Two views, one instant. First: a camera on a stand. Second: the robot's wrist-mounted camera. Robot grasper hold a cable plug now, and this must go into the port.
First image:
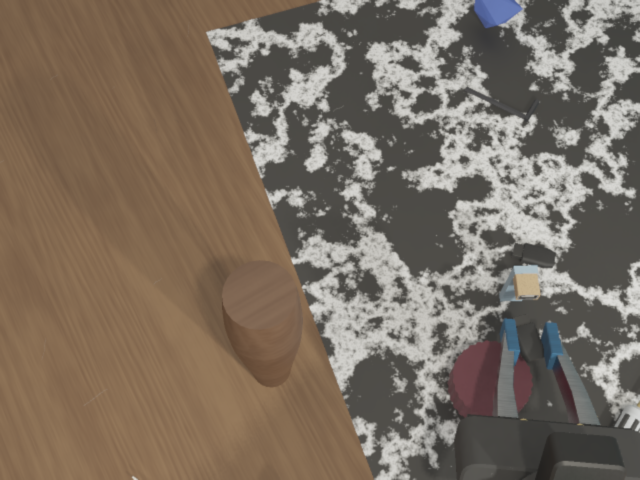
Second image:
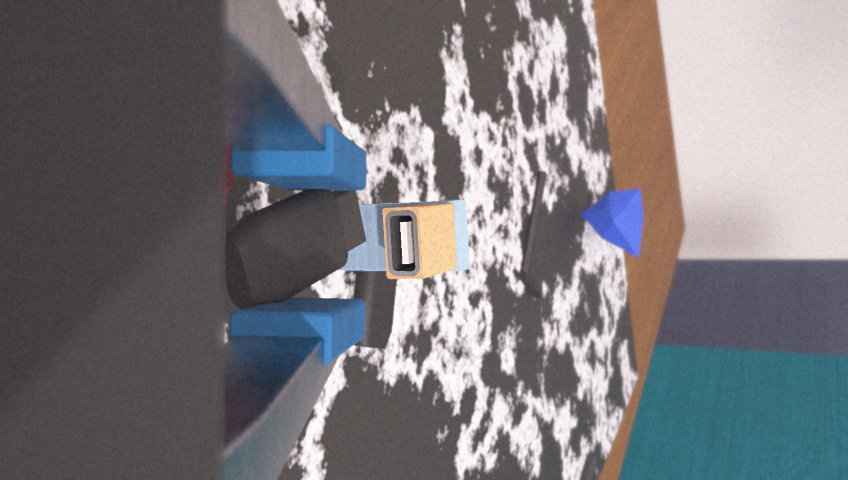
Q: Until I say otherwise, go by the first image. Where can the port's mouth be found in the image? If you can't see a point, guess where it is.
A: [528, 297]

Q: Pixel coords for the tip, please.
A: [519, 316]

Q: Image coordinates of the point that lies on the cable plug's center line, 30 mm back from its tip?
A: [534, 356]

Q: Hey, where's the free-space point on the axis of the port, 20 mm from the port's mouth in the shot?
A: [531, 323]

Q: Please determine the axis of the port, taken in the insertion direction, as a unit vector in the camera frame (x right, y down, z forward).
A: [-0.02, -0.90, 0.44]

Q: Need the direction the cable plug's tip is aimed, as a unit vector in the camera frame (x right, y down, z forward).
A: [-0.27, -0.90, 0.33]

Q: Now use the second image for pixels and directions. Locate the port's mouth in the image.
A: [402, 243]

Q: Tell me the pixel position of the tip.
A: [352, 215]

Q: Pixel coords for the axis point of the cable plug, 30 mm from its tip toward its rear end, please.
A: [244, 269]

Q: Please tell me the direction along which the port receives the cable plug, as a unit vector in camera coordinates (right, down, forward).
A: [0.50, -0.11, 0.86]

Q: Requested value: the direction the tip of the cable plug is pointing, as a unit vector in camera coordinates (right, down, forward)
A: [0.55, -0.35, 0.76]

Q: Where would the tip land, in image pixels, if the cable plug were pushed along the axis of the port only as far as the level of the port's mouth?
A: [386, 211]

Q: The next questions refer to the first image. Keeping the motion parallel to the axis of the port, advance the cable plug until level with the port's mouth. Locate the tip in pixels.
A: [516, 299]

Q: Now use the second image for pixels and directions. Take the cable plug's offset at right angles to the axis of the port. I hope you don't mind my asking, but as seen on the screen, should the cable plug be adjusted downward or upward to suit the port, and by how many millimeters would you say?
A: Downward, 7.6 mm

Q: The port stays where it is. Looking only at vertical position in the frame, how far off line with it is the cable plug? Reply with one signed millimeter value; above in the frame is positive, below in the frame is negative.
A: +7.6 mm

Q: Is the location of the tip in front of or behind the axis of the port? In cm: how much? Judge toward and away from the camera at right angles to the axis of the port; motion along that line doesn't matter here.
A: behind, 0.29 cm

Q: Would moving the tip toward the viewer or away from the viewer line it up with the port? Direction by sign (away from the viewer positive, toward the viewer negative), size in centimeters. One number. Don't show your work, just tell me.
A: -0.29

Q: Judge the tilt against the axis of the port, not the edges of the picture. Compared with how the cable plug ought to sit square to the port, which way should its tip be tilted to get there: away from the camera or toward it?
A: Away from the camera

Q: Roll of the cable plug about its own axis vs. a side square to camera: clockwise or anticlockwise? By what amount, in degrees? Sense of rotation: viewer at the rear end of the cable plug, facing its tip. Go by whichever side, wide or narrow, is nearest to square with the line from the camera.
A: clockwise, 20 deg

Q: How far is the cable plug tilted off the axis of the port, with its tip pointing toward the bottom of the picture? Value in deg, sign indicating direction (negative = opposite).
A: -14
